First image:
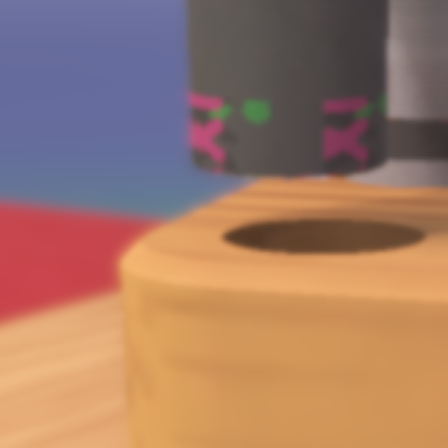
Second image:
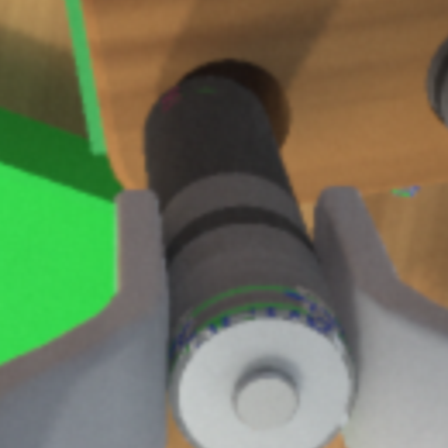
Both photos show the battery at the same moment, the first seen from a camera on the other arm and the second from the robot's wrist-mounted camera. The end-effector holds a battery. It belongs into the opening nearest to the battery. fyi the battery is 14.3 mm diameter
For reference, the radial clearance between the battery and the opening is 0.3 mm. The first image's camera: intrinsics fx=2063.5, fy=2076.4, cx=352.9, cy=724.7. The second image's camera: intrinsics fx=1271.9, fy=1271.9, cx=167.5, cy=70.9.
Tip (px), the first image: (289, 166)
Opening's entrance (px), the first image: (324, 236)
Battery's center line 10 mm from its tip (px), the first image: (287, 20)
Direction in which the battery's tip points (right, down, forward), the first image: [0.00, 0.92, 0.39]
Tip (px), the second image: (206, 135)
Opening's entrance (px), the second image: (226, 120)
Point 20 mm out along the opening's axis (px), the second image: (247, 194)
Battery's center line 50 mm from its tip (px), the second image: (264, 393)
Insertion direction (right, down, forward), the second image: [-0.06, -0.34, 0.94]
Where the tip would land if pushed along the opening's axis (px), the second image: (202, 119)
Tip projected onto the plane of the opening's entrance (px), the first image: (290, 232)
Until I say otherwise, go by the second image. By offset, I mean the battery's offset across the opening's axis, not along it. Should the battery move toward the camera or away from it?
away
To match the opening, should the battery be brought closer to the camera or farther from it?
Farther
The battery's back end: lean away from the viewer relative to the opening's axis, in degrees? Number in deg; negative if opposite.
0.0
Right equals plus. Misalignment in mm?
-2.7 mm
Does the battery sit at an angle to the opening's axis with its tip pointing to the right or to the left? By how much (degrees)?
0.0°
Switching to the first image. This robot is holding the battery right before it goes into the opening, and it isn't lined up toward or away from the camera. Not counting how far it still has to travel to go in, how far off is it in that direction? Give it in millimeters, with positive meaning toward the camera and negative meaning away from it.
-1.4 mm
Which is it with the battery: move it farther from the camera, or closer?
Move it closer to the camera, 1.4 mm.
